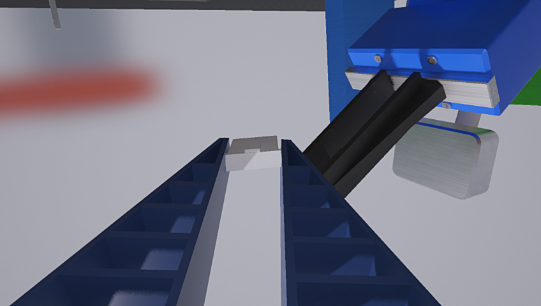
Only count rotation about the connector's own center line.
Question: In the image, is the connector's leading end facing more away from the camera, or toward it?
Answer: away
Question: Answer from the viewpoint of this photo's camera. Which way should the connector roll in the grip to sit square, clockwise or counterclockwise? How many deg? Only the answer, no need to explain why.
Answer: clockwise, 6°
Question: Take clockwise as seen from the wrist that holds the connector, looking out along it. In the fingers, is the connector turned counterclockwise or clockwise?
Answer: counterclockwise
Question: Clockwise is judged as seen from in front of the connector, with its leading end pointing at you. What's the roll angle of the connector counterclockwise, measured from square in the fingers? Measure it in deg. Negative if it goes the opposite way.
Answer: -6
